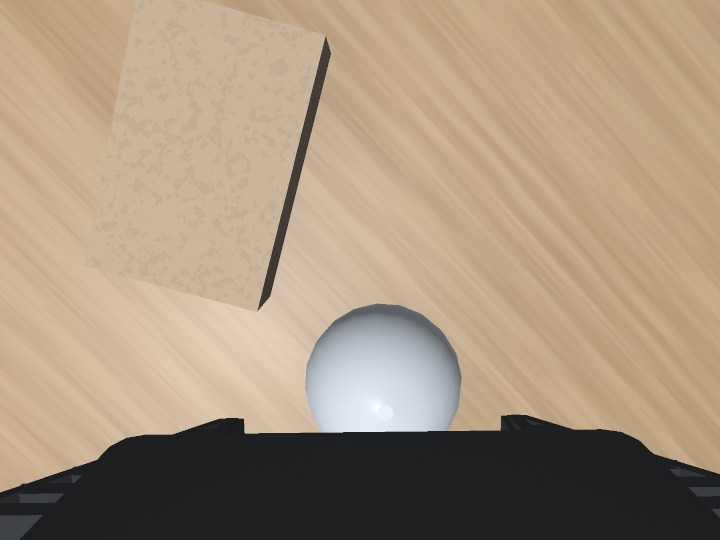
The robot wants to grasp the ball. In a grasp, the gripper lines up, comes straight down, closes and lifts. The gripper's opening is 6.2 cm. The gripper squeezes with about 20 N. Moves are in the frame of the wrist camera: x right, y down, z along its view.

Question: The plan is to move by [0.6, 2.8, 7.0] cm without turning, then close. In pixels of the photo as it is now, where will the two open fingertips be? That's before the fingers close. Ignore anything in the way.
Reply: [300, 453] and [469, 451]

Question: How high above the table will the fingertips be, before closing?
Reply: 1.5 cm

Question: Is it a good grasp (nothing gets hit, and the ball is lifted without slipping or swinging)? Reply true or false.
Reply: false

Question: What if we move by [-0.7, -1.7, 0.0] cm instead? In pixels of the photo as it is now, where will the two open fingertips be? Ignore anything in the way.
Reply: [215, 362] and [470, 358]

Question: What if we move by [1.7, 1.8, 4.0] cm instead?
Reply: [326, 450] and [523, 448]

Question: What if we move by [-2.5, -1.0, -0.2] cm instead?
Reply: [139, 390] and [398, 387]

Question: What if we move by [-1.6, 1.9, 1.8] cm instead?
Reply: [201, 481] and [427, 479]
